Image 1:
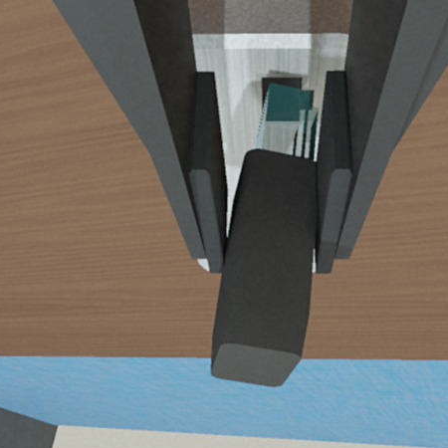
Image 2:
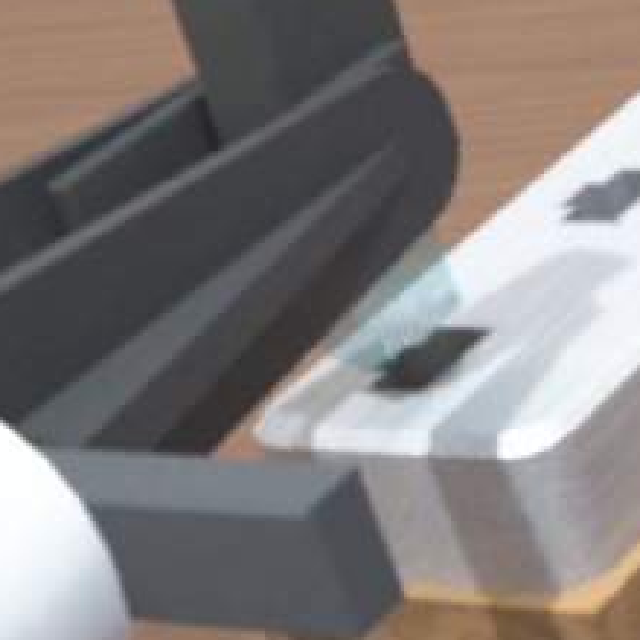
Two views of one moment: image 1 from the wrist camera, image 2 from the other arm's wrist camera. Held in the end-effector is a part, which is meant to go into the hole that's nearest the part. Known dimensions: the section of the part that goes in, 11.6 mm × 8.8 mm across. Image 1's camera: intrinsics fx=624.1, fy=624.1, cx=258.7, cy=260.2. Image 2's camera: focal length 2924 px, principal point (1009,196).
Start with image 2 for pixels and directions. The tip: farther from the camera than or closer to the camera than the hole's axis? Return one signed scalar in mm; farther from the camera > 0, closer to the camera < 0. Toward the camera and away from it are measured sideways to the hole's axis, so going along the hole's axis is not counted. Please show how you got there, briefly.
Image 2: tip at (395,333), hole at (430,359)
Image 1: tip at (282,110), hole at (281,100)
Let g be the gap along the axis, d the offset away from image 2's camera, and s the offset to the right in image 2
s ≈ -2.3 mm
In image 2 it looks 3.4 mm out along the axis: 0.91 g + 0.41 d = 3.4
In image 1 it looks 0.2 mm across the axis (right is positive): 0.69 d - 0.73 s = 0.2
Solving: g = 4.7 mm, d = -2.1 mm
=> -2.1
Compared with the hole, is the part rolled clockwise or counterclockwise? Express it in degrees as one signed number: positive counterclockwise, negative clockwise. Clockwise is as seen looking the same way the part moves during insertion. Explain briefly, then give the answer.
Across its tip, its midline runs from (350,366) to (438,301)
Matched to the hole, that would run from (359,368) to (429,299)
So it's rolled about 11° clockwise
=> -11
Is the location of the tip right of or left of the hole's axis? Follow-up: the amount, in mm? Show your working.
Tip at (395,333), hole at (430,359)
Gap along the axis ≈ 4.6 mm
Pushed straight in, it lands at (410,375)
Its miss has a component of 24.7 px left
Scale that way ≈ 10.75 px/mm
Offset = 24.7 / 10.75 = 2.3 mm
=> left, 2.3 mm
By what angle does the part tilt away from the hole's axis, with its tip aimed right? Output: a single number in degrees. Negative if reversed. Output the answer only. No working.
-1
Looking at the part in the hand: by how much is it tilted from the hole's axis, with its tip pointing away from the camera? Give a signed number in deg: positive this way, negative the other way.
7
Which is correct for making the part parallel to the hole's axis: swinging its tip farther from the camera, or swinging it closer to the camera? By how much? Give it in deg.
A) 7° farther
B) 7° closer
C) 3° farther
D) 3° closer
B
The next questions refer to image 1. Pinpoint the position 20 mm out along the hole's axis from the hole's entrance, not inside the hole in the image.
(282,198)
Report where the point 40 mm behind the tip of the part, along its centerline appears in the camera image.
(257,330)
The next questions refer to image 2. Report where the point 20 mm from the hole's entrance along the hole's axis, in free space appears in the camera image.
(364,174)
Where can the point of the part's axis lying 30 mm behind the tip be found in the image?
(302,56)
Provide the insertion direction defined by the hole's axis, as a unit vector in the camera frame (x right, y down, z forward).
[0.22, 0.88, 0.41]
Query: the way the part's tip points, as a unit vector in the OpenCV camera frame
[0.17, 0.85, 0.51]
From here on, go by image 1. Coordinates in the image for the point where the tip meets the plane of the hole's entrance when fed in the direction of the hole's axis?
(282,88)
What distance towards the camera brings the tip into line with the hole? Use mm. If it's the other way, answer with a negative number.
-3.1
